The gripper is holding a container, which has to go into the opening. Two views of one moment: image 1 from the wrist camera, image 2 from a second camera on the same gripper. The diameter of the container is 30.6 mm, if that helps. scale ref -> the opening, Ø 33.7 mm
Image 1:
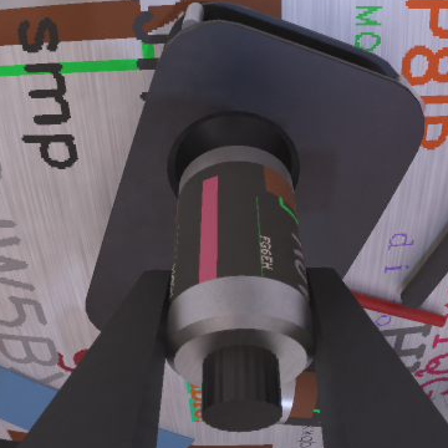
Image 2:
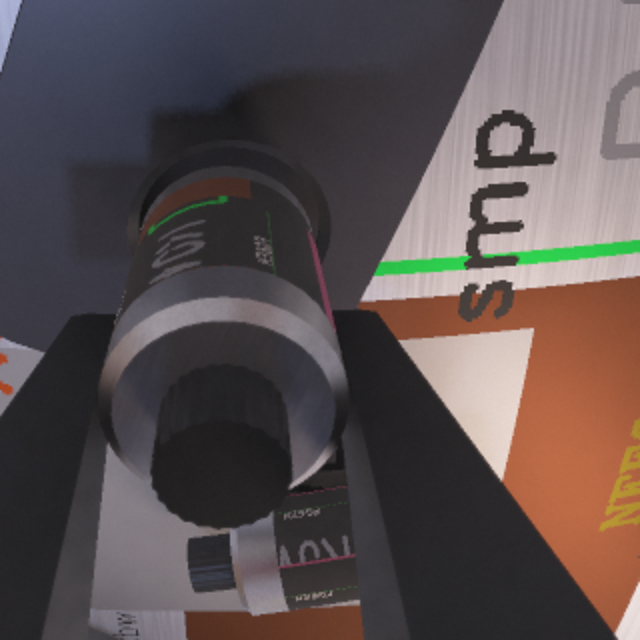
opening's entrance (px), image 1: [233, 171]
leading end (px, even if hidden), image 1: [235, 186]
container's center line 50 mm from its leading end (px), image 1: [240, 341]
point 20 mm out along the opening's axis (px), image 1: [233, 212]
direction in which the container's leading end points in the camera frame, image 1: [0.01, -0.53, 0.85]
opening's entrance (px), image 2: [229, 232]
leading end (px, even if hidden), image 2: [226, 244]
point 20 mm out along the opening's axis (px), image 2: [230, 292]
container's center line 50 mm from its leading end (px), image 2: [223, 393]
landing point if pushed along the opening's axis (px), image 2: [226, 228]
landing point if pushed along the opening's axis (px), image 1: [235, 174]

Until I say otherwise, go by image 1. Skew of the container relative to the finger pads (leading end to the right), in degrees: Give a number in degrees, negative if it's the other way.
-1

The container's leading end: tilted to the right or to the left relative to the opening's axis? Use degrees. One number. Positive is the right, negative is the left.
-1

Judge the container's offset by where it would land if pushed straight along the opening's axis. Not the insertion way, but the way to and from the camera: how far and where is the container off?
1.0 mm too far from the camera

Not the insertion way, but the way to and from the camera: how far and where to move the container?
1.0 mm closer to the camera

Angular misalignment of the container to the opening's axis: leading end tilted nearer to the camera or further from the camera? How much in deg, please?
nearer, 8 deg

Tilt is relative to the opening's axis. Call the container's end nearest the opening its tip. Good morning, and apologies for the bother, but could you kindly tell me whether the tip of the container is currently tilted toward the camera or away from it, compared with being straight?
Toward

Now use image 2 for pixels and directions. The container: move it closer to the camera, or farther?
Farther

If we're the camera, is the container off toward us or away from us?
toward us

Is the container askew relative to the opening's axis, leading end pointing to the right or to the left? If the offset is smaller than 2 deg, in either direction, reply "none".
none

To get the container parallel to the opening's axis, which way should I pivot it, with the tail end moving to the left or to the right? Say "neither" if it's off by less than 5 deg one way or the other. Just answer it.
neither
